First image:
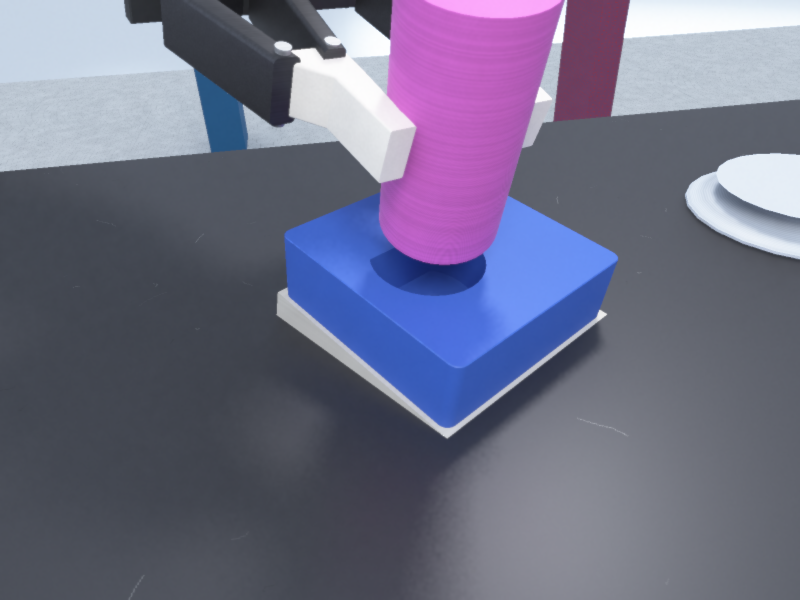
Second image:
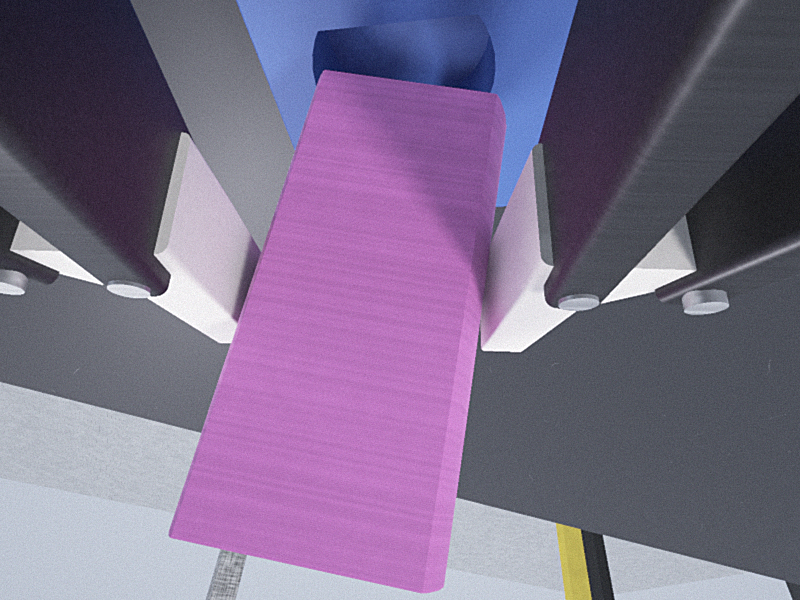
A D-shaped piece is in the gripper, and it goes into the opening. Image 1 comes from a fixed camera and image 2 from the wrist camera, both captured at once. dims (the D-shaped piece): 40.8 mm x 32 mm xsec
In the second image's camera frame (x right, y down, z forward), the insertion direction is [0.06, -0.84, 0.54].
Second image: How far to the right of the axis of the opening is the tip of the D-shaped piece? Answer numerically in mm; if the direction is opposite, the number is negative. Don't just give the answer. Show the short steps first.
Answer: Tip at [408, 125], opening at [403, 76]
Gap along the axis ≈ 16.4 mm
Pushed straight in, it lands at [412, 79]
Its miss has a component of 9.3 px to the right
Scale that way ≈ 4.33 px/mm
Offset = 9.3 / 4.33 = 2.1 mm
So: 2.1

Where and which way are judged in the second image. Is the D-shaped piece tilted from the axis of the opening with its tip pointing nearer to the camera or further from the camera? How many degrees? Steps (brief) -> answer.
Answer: If it were straight, the D-shaped piece would be seen about 37° from end-on
It's seen about 49° from end-on
Its back end leans 49 - 37 = 12° further from the camera, so its tip points nearer to the camera
So: 12° nearer

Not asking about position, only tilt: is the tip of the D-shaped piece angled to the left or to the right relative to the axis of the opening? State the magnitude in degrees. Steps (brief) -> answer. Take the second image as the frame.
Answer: Tip at [408, 125]
50 mm back along its center line: [357, 348]
If it were straight, that would be at [393, 330]
The difference has a component of 35.4 px to the left
At about 6.03 px/mm, that's 35.4 / 6.03 = 5.9 mm
Its back end leans asin(5.9 / 50) = 7° that way, so its tip points to the right
So: 7° right

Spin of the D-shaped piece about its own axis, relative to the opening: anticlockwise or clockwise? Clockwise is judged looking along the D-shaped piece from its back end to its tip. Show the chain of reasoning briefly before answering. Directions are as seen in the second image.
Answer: Across its tip, its midline runs from [316, 111] to [503, 139]
Matched to the opening, that would run from [319, 121] to [505, 129]
So it's rolled about 8° clockwise
So: Clockwise
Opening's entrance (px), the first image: [427, 258]
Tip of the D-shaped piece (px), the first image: [438, 218]
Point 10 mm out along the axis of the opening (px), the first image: [430, 235]
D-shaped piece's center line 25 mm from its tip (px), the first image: [448, 161]
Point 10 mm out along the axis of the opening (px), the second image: [400, 103]
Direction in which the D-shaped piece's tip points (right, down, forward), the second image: [0.19, -0.91, 0.36]
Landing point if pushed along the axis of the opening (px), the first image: [433, 257]
